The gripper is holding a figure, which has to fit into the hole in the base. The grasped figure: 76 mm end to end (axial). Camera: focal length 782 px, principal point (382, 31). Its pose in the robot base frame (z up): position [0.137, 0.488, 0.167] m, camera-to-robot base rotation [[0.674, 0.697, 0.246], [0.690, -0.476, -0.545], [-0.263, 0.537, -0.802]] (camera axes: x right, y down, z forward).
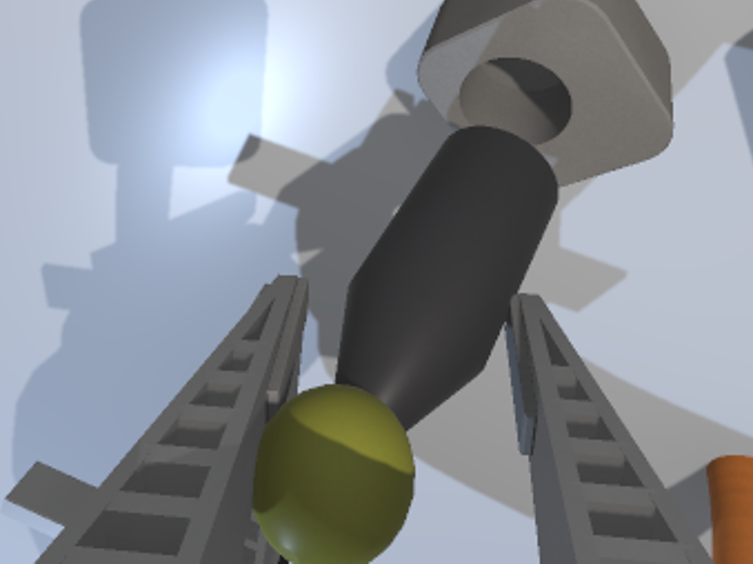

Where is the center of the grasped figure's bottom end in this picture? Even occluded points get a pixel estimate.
(497, 176)
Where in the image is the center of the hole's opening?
(514, 103)
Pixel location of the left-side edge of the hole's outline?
(459, 91)
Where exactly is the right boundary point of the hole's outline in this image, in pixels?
(571, 116)
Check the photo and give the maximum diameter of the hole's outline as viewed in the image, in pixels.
114
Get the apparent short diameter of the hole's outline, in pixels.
87
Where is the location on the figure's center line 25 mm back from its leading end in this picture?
(447, 266)
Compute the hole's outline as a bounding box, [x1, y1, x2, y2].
[459, 57, 571, 146]
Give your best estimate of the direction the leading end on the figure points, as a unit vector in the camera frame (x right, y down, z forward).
[0.46, -0.49, 0.74]
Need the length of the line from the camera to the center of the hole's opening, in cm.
18.1 cm
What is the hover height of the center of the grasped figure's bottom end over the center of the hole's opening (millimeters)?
26.8
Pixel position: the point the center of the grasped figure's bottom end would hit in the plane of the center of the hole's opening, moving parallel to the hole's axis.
(514, 94)
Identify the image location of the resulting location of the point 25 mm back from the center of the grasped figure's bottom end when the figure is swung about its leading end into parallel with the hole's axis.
(476, 276)
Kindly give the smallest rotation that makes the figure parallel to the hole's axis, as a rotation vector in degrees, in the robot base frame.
[-8, 9, 0]
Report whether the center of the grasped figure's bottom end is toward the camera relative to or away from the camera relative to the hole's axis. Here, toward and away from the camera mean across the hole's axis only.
toward
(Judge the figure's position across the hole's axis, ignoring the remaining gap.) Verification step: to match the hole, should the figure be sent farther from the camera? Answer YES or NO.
YES
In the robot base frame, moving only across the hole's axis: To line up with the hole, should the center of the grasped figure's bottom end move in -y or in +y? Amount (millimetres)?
1.6 mm -y
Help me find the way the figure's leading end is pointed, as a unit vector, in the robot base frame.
[0.15, 0.14, -0.98]
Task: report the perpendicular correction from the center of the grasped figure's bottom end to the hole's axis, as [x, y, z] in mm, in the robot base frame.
[1.9, -1.6, 0.0]
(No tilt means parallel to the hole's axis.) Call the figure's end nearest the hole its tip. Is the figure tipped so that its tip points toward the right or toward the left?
Its tip points toward the right.
